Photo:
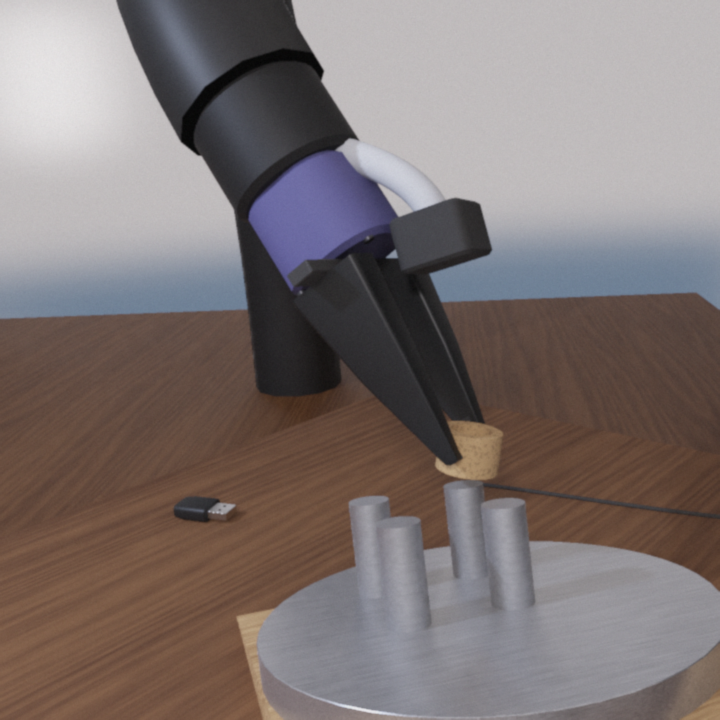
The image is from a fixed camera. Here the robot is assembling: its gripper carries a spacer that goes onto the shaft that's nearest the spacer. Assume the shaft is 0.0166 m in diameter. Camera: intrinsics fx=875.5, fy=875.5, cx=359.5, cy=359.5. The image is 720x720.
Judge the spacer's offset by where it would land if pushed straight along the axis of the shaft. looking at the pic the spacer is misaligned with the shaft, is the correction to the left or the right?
to the left
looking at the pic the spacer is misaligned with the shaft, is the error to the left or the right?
to the right
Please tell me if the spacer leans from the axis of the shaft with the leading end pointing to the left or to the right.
left
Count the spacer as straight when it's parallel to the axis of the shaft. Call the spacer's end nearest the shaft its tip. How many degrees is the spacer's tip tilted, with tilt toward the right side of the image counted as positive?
-13.3°
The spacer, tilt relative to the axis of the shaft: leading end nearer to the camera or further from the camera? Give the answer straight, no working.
further
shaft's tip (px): [463, 484]
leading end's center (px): [466, 469]
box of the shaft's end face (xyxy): [443, 480, 482, 489]
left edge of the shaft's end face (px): [443, 486]
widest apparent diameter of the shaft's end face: 39 px
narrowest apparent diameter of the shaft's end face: 8 px
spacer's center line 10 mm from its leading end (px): [469, 447]
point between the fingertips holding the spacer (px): [470, 454]
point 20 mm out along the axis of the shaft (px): [458, 437]
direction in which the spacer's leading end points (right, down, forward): [-0.11, 0.98, 0.19]
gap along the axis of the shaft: 6 mm
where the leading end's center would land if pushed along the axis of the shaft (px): [467, 483]
